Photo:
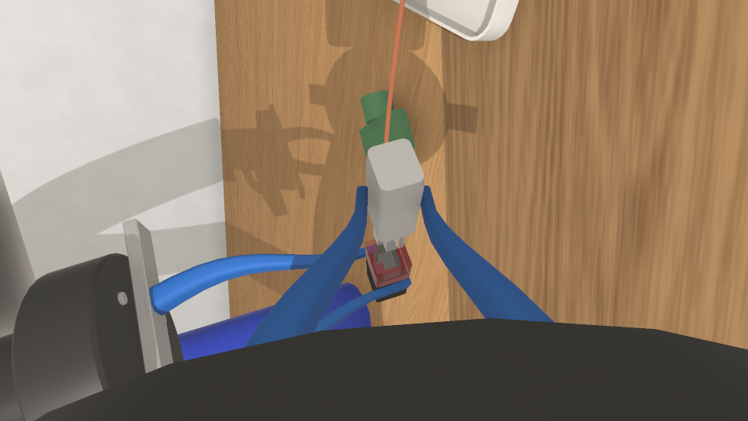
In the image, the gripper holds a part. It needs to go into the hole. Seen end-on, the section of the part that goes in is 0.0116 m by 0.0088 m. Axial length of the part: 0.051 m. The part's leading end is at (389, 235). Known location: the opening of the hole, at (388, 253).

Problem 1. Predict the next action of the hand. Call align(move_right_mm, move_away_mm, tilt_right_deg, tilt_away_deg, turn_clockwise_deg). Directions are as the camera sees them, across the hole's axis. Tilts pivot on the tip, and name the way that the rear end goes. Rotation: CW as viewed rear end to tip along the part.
align(-0.1, 0.1, 0, 0, 0)
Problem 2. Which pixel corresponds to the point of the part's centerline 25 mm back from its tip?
(392, 206)
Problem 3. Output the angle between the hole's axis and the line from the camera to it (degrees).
19
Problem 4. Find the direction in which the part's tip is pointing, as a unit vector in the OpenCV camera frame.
[0.00, 0.42, 0.91]
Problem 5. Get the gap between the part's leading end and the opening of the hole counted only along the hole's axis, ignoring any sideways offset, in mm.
21.2
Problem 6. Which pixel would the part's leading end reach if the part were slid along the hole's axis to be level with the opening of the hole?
(388, 254)
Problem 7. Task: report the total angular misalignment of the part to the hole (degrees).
0
